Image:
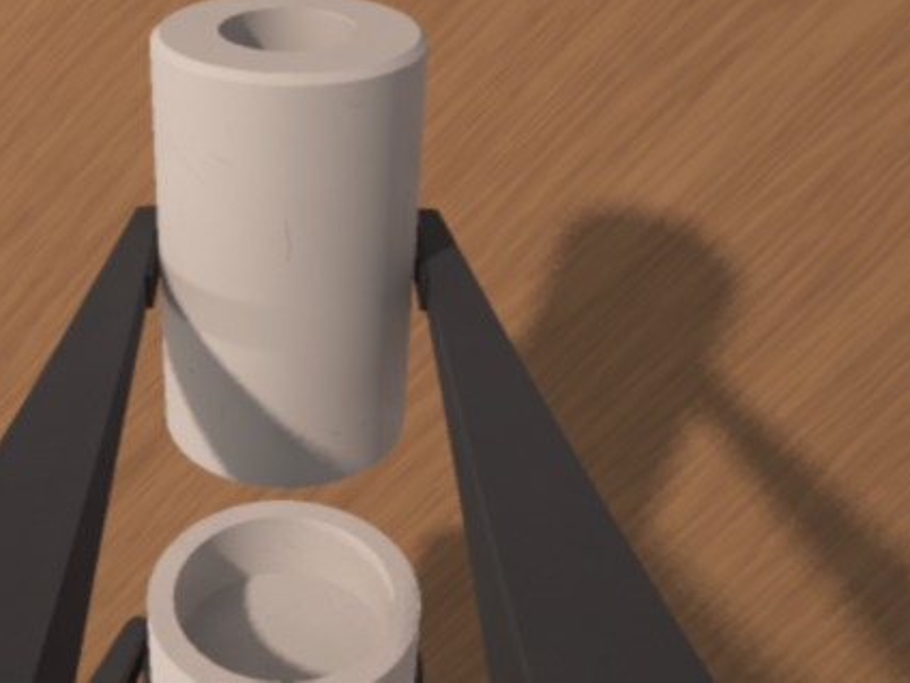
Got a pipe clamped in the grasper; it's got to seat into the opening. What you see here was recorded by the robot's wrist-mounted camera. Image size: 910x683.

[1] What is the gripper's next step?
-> It's lined up and straight, so slide it straight in.
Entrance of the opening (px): [283, 592]
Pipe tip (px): [285, 409]
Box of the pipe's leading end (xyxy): [166, 344, 404, 487]
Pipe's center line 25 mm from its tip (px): [286, 269]
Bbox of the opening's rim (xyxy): [173, 517, 393, 682]
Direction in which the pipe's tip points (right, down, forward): [0.00, 0.90, 0.43]
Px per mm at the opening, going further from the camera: 4.4
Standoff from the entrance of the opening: 37.7 mm
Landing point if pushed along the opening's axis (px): [283, 591]
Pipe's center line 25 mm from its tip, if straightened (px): [286, 269]
